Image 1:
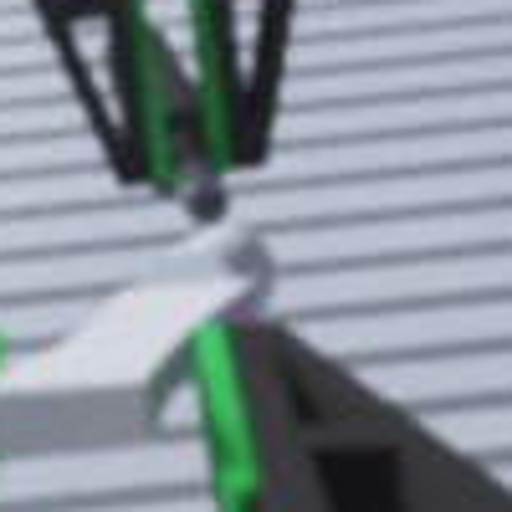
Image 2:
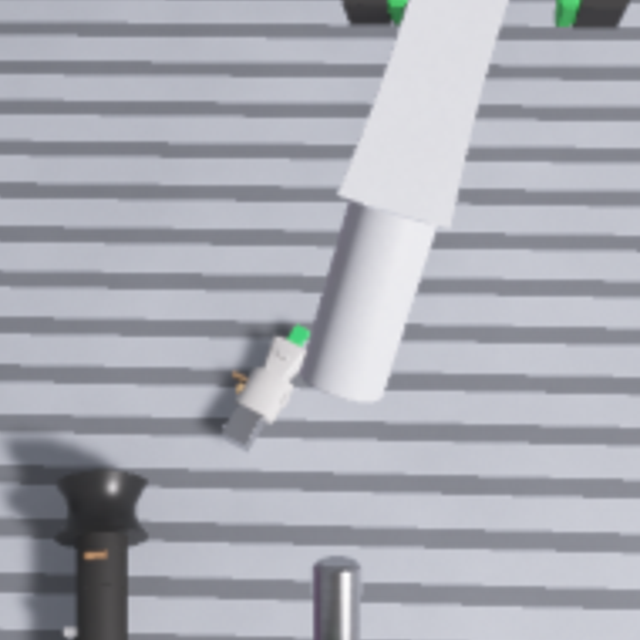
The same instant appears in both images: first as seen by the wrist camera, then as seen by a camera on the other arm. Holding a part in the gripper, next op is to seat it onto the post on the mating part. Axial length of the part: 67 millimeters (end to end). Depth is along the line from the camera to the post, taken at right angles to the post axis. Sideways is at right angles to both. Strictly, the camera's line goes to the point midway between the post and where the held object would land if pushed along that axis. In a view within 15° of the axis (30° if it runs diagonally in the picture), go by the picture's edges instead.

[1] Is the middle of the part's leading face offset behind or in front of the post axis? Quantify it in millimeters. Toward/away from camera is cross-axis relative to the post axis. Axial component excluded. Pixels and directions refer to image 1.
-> behind, 2 mm
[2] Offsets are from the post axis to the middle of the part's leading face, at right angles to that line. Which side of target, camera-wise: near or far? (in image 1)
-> Far.
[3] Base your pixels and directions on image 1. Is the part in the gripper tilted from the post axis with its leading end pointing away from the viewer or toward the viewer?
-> away
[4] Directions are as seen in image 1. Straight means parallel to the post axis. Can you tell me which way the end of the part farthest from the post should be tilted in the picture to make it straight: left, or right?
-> Right
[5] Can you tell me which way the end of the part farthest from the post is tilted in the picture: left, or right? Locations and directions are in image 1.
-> Left
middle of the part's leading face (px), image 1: (229, 274)
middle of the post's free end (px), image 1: (207, 204)
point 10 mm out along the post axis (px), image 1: (217, 226)
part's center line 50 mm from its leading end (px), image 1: (116, 366)
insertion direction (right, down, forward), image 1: [-0.02, -0.09, 1.00]
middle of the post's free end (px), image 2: (336, 561)
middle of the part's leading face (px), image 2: (339, 385)
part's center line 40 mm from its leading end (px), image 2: (444, 44)
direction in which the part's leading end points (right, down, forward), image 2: [-0.28, 0.90, 0.33]
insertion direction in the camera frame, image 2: [0.00, 0.99, 0.16]
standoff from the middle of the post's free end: 21 mm
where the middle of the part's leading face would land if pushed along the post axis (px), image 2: (339, 556)
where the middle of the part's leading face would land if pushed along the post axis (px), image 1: (206, 223)
